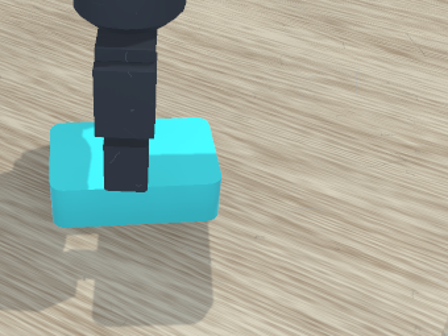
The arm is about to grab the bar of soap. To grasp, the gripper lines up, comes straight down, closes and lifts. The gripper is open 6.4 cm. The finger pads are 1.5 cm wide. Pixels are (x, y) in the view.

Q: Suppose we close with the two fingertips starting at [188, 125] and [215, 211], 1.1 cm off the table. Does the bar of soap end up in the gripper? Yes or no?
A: Yes
